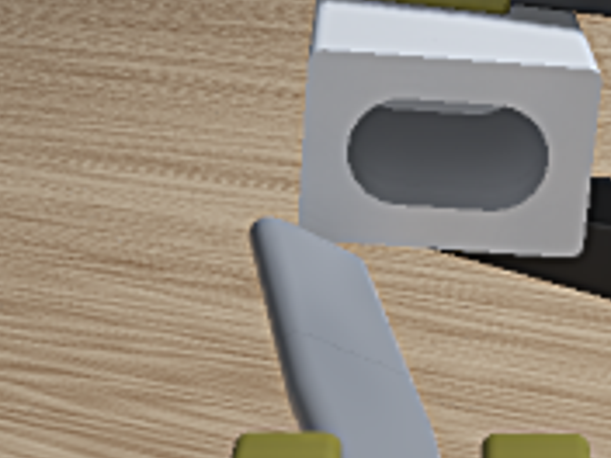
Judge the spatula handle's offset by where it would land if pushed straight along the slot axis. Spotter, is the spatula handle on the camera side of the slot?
No

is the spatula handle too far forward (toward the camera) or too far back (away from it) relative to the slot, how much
too far back, 9 mm

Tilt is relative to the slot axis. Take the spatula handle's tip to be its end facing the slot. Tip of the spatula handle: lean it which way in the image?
Right

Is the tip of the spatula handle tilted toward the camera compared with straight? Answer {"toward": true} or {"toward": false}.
{"toward": false}

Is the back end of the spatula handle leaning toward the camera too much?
Yes

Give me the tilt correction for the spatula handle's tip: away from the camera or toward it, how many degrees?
Toward the camera, 2°

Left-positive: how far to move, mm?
-15 mm

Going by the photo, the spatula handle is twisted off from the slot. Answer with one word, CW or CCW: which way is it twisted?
CW

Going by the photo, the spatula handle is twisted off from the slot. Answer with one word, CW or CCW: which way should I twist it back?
CCW
